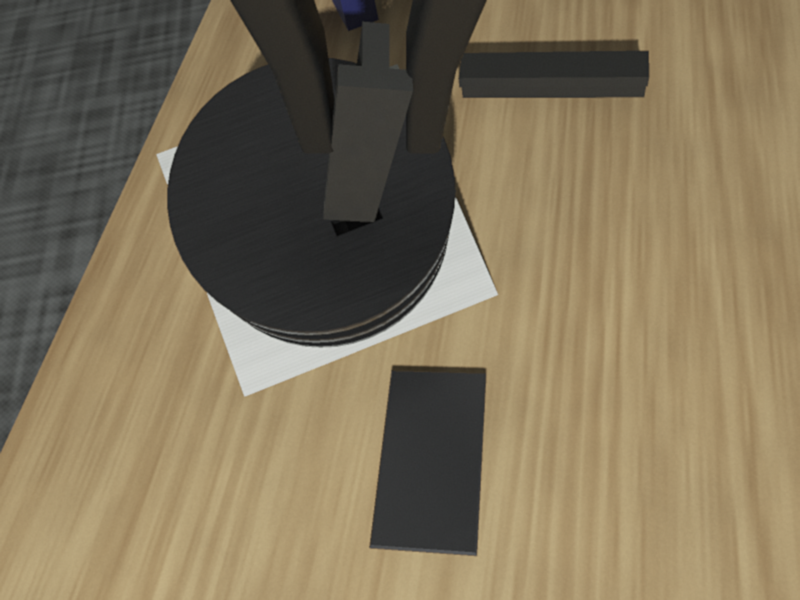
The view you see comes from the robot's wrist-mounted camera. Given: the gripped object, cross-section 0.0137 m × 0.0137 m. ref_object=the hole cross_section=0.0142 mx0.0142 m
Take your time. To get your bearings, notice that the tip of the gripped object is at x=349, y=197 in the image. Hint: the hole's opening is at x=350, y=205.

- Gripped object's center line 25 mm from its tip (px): x=356, y=156
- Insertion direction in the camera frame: [0.00, 0.18, 0.98]
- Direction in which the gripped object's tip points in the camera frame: [-0.15, 0.24, 0.96]
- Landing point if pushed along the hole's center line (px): x=351, y=205
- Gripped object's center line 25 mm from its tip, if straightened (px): x=341, y=163
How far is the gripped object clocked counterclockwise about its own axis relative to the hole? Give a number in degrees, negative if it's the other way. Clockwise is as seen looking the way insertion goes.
-22
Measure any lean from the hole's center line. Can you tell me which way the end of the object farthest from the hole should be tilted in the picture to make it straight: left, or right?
Left
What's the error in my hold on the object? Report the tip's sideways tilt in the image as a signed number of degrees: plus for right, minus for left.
-9°
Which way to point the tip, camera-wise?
Away from the camera.
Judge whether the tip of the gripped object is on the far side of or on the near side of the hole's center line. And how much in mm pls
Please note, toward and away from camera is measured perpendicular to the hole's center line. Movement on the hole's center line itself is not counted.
Near side, 0.2 mm
